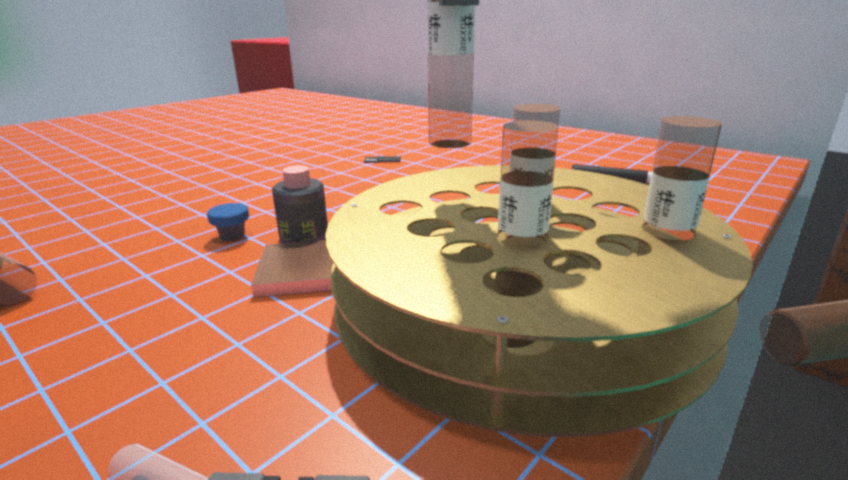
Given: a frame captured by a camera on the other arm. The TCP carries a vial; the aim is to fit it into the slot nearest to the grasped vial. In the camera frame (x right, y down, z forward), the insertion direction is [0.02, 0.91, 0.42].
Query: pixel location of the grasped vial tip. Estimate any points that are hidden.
[450, 144]
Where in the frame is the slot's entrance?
[449, 197]
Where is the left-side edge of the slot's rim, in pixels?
[429, 196]
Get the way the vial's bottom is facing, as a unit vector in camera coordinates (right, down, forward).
[0.02, 0.91, 0.42]
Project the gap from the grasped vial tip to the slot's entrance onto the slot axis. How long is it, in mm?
35.5 mm
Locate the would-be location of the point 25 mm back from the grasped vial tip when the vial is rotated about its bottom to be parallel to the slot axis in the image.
[450, 103]
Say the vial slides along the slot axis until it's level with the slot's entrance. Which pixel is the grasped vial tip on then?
[449, 197]
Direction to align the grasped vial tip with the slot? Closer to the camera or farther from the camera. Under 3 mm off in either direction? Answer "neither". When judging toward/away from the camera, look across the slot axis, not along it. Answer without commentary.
neither
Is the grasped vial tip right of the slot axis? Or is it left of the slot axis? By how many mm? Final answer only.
0.1 mm left
